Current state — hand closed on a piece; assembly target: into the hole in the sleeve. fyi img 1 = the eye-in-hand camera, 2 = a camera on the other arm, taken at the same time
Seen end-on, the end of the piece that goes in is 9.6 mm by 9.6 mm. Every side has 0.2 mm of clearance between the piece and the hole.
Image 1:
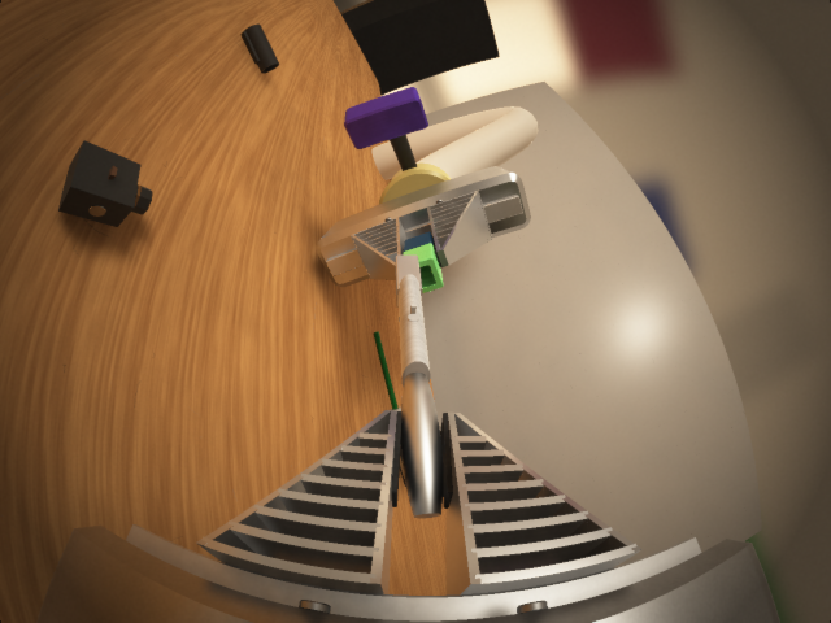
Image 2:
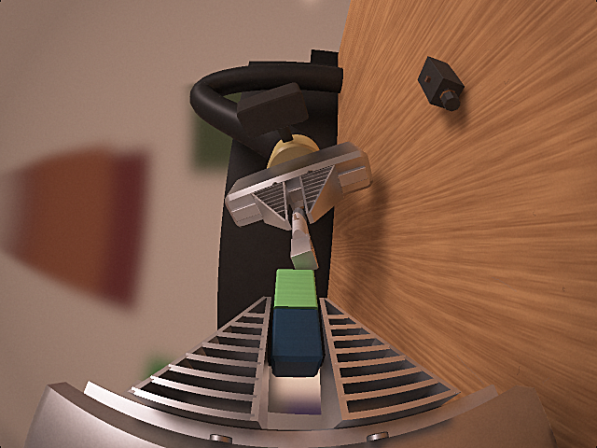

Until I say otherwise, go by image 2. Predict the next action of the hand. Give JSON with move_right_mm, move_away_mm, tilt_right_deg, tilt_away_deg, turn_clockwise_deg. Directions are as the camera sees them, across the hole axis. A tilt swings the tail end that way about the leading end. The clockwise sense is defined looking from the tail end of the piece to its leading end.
{"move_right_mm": -4.6, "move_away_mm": 9.2, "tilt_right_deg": 1, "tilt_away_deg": -15, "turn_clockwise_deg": -22}
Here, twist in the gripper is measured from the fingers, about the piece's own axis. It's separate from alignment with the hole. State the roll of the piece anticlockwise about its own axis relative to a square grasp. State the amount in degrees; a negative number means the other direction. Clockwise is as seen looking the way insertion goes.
-1
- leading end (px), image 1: (406, 263)
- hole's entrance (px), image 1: (422, 277)
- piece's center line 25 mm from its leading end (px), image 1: (409, 303)
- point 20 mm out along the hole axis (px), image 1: (422, 298)
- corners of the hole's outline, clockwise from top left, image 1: (407, 271), (429, 264), (436, 283), (415, 290)
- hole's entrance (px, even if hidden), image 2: (294, 282)
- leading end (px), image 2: (304, 262)
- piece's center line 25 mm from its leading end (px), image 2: (302, 242)
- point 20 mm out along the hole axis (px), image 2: (294, 254)
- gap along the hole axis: 2.1 mm
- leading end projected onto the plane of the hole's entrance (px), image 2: (304, 266)
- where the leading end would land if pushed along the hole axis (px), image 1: (406, 262)
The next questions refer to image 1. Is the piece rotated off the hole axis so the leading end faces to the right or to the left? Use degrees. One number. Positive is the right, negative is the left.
-5
